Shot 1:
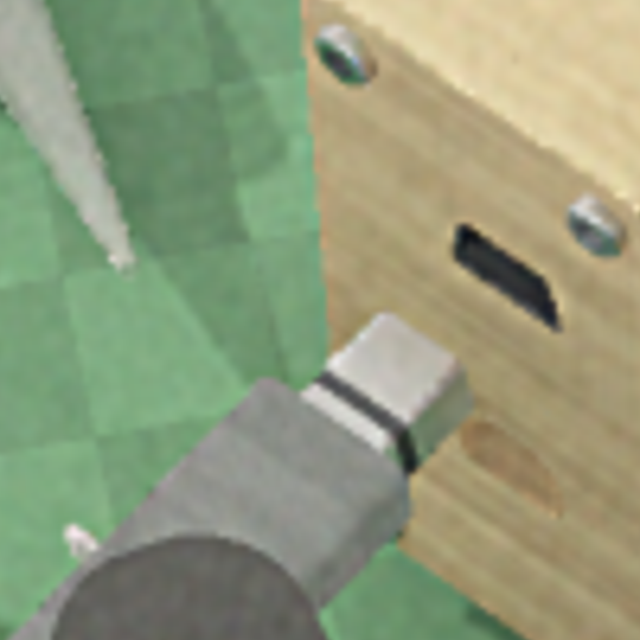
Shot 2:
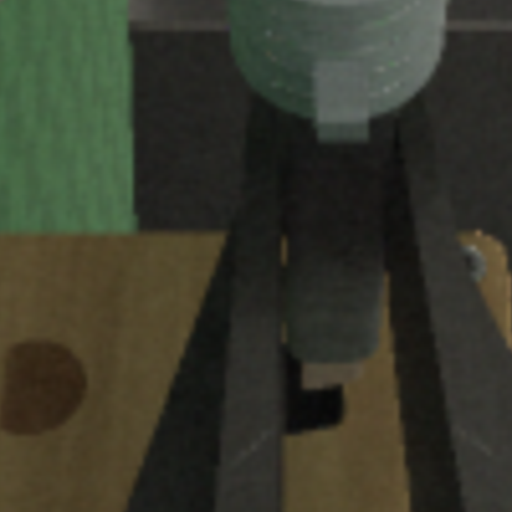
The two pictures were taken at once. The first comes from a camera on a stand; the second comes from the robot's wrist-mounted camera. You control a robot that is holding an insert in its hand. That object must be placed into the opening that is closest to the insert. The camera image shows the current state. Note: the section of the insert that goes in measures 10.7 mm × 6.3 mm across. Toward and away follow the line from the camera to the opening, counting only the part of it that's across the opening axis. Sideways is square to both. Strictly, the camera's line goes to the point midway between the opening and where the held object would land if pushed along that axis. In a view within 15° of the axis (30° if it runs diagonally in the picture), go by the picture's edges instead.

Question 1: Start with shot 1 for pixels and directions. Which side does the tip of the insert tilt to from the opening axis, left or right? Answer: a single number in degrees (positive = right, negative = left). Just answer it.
0
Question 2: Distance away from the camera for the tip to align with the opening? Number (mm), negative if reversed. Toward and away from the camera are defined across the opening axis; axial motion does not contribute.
+2.2
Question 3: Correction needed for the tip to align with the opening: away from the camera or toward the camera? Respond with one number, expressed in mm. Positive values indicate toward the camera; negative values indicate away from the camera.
-2.2
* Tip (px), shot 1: [425, 354]
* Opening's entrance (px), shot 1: [505, 274]
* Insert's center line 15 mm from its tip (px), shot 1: [305, 479]
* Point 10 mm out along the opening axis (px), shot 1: [427, 355]
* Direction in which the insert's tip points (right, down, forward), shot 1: [0.63, -0.70, 0.34]
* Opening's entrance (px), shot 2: [311, 387]
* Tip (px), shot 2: [330, 346]
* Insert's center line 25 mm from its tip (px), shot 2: [332, 219]
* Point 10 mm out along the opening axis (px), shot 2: [311, 344]
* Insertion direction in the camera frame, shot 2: [0.00, 0.59, 0.80]
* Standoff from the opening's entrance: 10.9 mm
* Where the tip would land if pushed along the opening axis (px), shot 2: [329, 392]
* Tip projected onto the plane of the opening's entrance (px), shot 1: [511, 265]
